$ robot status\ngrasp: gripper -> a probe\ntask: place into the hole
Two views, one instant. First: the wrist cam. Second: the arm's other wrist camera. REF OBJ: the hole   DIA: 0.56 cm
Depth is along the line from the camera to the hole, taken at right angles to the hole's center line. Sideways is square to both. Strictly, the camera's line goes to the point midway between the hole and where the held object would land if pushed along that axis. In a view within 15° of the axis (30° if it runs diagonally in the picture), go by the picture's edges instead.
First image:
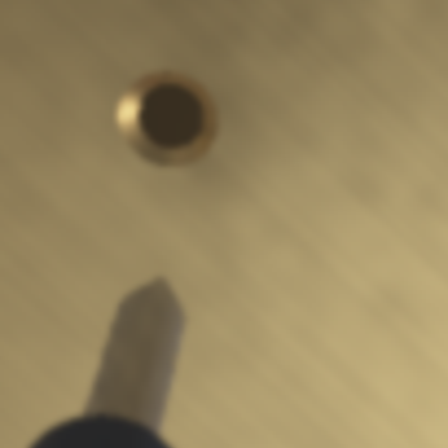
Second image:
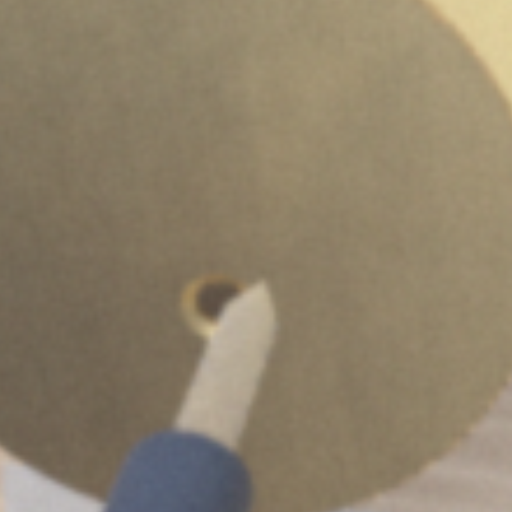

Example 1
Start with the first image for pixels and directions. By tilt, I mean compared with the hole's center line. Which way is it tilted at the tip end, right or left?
left
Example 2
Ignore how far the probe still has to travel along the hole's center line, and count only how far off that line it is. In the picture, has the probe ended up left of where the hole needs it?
No
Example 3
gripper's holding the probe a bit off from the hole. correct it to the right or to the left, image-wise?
to the left
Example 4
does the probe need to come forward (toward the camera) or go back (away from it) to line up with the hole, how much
forward, 9 mm
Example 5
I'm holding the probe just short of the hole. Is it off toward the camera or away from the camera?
It's off away from the camera.
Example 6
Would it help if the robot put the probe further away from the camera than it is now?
No
